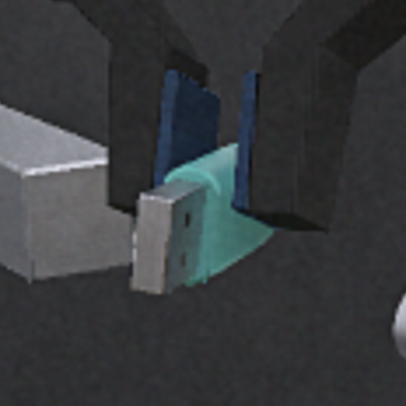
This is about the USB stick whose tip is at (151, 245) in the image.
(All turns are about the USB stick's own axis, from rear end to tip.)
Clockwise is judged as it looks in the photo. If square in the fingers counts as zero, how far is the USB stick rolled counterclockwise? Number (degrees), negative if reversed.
-9
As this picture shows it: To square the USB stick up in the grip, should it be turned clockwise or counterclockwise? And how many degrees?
9 degrees counterclockwise
